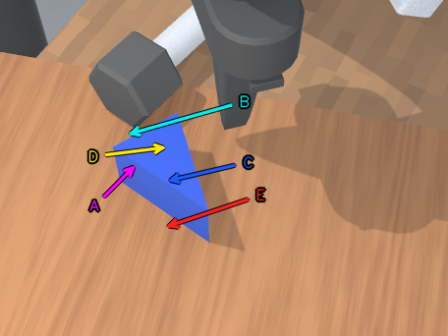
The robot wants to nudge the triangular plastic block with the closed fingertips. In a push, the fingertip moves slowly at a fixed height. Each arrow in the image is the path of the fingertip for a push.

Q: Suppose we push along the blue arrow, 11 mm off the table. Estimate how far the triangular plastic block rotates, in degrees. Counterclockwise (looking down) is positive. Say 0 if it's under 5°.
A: 0
